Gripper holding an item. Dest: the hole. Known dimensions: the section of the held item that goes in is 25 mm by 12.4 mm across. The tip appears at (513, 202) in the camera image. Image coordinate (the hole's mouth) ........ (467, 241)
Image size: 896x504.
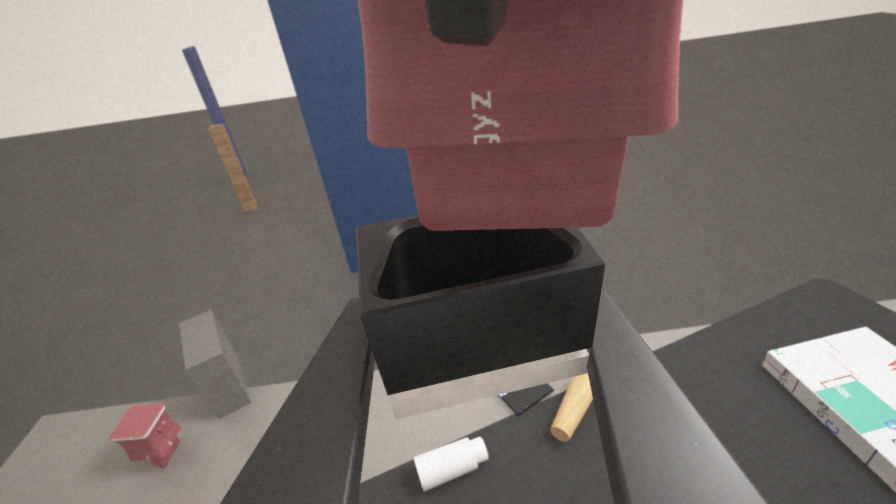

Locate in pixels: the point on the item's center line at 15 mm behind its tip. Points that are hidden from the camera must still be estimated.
(512, 97)
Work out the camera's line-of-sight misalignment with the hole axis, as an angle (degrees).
51.7
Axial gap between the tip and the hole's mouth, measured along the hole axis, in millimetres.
5.2 mm
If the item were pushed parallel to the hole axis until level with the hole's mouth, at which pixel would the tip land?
(513, 231)
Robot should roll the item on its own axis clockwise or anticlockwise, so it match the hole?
anticlockwise
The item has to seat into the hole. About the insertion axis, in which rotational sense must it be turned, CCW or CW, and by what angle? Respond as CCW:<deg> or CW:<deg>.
CCW:16.5
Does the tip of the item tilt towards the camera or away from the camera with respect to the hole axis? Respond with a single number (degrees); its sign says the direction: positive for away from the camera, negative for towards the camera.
2.0
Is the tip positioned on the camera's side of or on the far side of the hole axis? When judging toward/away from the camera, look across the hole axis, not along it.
Far side
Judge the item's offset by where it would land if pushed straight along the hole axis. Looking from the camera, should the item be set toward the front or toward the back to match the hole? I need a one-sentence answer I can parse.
It should be set toward the front.
